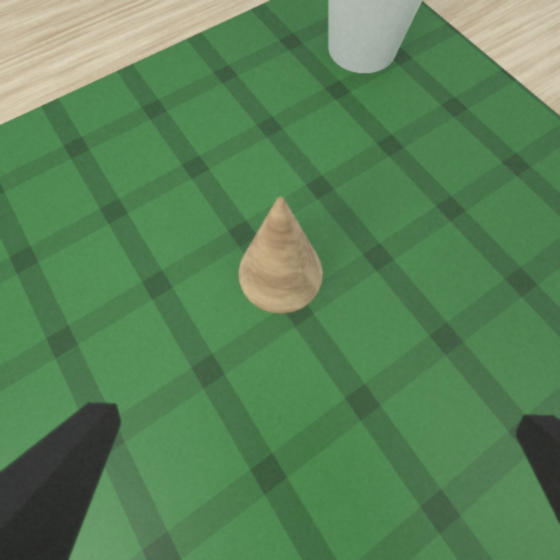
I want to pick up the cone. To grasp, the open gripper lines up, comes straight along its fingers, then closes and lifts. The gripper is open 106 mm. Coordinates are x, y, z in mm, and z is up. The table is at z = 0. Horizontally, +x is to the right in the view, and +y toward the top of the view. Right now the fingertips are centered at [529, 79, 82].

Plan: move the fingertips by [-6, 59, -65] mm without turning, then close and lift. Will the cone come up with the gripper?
No.

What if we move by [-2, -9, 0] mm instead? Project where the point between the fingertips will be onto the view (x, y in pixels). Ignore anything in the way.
[312, 456]
